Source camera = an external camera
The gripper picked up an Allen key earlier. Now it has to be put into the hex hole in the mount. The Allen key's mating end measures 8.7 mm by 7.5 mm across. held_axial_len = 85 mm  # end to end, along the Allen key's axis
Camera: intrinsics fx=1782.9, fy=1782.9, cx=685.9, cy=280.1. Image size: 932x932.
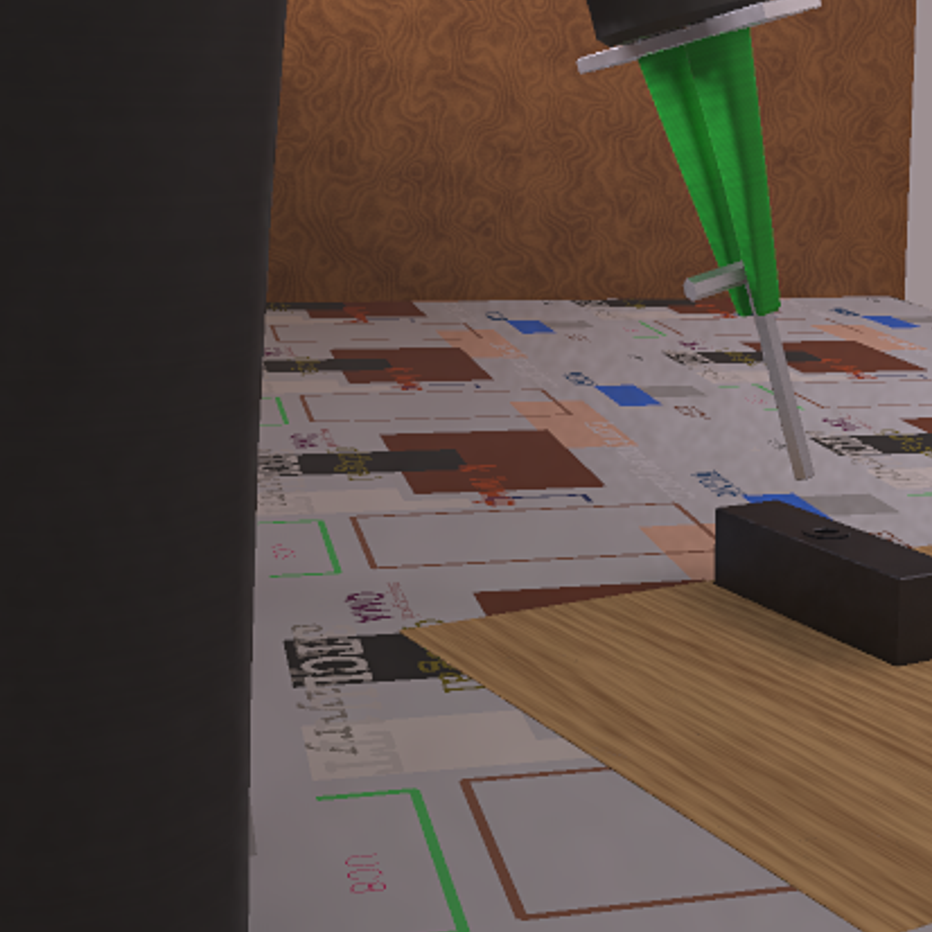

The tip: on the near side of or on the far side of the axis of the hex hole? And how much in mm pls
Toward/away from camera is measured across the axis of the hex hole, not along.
Unclear from this view: somewhere between 13.0 mm to the near side and 2.0 mm to the far side. A closer look or another angle would help.
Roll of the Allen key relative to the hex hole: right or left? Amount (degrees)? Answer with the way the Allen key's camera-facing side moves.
Hard to tell from this view: somewhere between 31 degrees left and 14 degrees right. I'd look again from closer, or from another side.
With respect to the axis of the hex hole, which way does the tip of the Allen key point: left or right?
Right
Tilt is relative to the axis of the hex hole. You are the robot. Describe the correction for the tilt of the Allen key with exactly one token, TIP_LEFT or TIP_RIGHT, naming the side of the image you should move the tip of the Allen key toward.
TIP_LEFT
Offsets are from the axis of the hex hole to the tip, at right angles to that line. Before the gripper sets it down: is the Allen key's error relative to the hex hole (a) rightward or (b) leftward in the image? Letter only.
b
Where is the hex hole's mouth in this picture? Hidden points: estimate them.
[826, 530]
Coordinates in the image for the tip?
[804, 477]
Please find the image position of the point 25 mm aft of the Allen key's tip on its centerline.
[788, 413]
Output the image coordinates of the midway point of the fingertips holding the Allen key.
[759, 313]
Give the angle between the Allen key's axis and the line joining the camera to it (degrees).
77
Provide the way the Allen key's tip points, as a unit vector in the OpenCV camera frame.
[0.25, 0.96, 0.11]
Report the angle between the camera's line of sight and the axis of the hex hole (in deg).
76
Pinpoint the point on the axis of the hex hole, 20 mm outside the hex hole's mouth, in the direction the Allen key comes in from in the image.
[828, 479]
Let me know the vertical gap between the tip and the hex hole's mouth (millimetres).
22.0
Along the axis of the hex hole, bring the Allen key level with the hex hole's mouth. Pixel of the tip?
[802, 534]
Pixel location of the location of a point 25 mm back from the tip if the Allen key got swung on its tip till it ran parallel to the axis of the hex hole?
[807, 411]
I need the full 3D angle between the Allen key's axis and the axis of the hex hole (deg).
16
